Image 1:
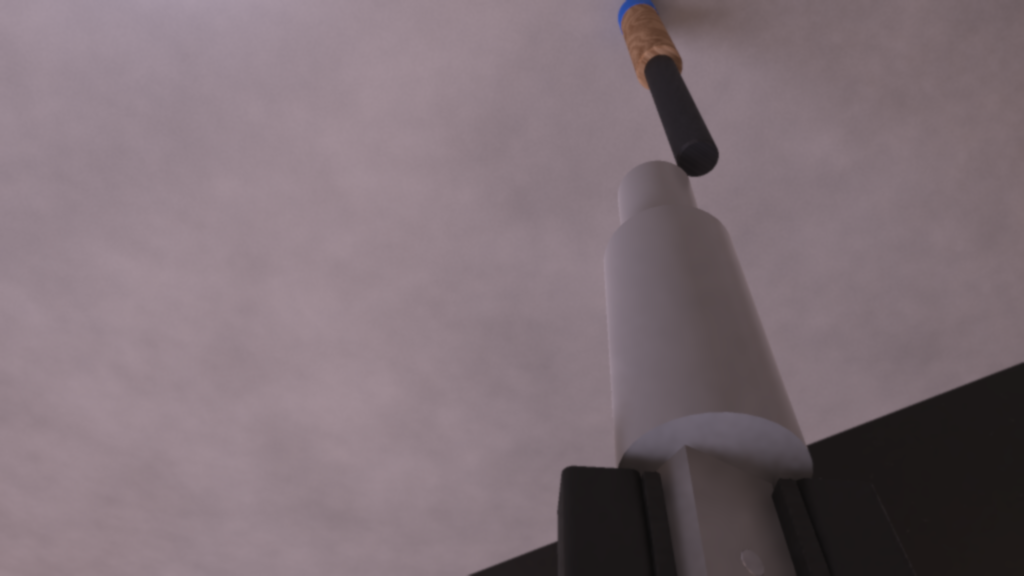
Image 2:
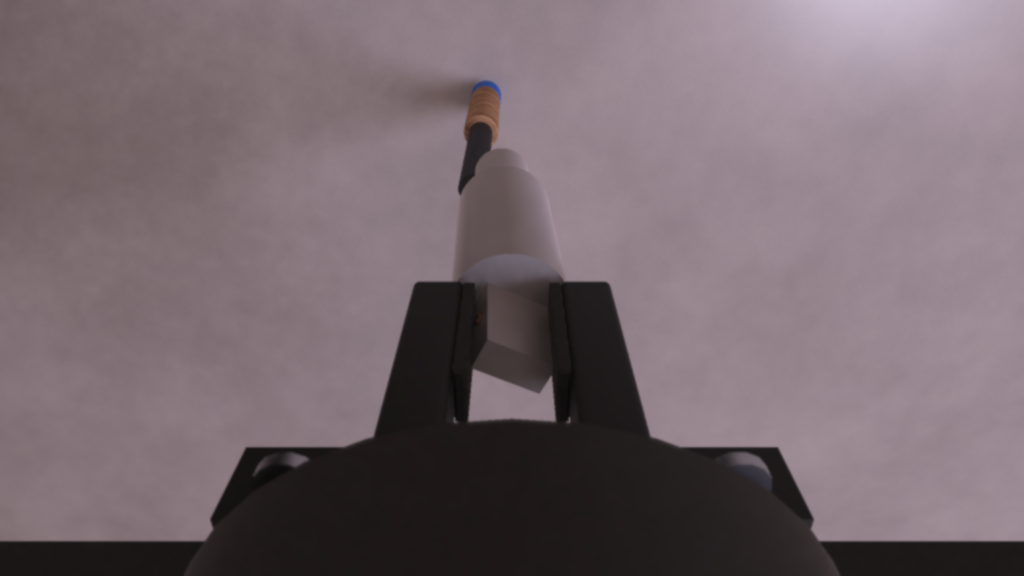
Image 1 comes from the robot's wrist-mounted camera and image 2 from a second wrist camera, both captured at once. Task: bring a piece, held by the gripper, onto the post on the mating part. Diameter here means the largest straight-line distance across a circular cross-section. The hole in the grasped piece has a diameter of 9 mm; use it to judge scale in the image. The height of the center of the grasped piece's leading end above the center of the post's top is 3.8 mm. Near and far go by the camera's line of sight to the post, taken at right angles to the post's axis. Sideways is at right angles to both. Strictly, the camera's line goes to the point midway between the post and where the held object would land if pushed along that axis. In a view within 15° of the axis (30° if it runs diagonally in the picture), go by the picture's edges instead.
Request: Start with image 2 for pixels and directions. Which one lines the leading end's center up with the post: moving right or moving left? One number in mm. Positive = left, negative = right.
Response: 7.5
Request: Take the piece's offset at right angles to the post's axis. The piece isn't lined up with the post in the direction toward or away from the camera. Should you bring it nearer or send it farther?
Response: Farther
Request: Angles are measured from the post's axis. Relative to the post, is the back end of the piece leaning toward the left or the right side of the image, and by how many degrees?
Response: Toward the right side, 2 degrees
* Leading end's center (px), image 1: [654, 193]
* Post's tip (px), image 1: [698, 159]
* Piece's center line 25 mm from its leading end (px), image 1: [668, 262]
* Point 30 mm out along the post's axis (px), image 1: [732, 239]
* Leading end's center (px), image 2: [501, 173]
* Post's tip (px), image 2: [472, 189]
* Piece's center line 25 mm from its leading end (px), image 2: [503, 209]
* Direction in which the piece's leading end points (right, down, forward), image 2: [-0.04, -0.50, 0.87]
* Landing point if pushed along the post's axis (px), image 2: [501, 169]
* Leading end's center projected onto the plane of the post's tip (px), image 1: [651, 184]
